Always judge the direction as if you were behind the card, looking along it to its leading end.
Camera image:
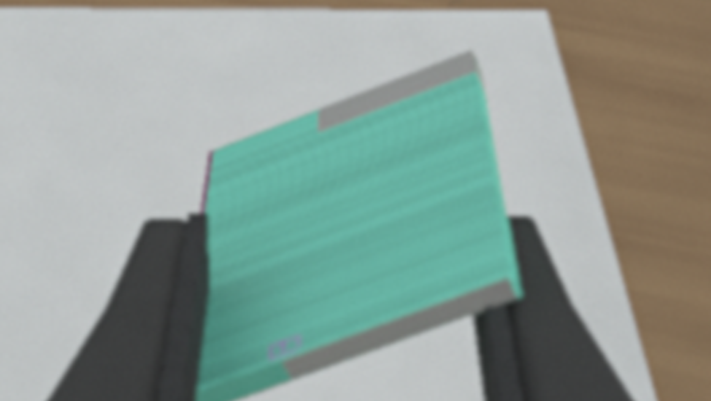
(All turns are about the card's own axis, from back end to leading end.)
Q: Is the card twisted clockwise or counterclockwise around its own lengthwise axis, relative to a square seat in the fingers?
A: Counterclockwise
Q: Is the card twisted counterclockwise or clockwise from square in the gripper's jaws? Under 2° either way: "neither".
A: Counterclockwise
